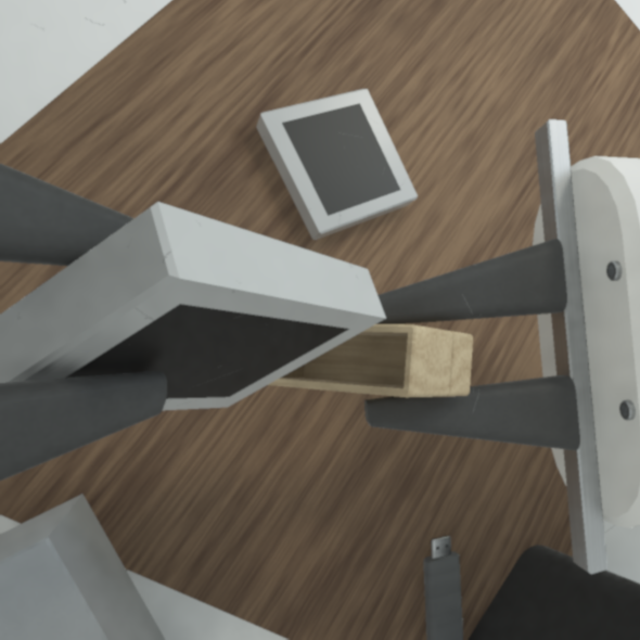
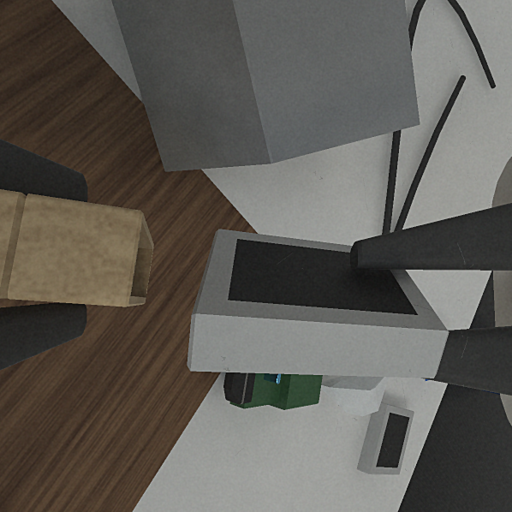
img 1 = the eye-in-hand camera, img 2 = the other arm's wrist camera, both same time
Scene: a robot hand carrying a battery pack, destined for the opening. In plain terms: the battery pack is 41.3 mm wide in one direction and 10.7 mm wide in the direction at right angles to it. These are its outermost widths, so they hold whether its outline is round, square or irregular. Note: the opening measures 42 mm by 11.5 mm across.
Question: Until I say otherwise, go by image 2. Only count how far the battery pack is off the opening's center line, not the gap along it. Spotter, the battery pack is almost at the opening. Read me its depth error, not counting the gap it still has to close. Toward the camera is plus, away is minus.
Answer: +2.2 mm
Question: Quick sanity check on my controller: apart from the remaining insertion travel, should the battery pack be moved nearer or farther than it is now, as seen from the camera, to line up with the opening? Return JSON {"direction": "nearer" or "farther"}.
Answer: {"direction": "farther"}
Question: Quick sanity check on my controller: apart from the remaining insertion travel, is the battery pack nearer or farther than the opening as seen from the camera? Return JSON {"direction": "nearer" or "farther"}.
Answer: {"direction": "nearer"}
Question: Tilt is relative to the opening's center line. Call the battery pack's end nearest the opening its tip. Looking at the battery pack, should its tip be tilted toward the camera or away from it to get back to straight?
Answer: toward
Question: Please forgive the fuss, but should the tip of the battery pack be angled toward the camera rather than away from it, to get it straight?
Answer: Yes
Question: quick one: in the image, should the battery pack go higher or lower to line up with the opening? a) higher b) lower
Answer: a
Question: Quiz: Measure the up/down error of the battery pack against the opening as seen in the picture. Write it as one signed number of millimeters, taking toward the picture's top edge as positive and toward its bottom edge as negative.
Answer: -2.6 mm
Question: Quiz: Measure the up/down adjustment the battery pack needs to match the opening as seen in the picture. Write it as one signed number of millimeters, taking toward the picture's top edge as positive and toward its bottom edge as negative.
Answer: +2.6 mm
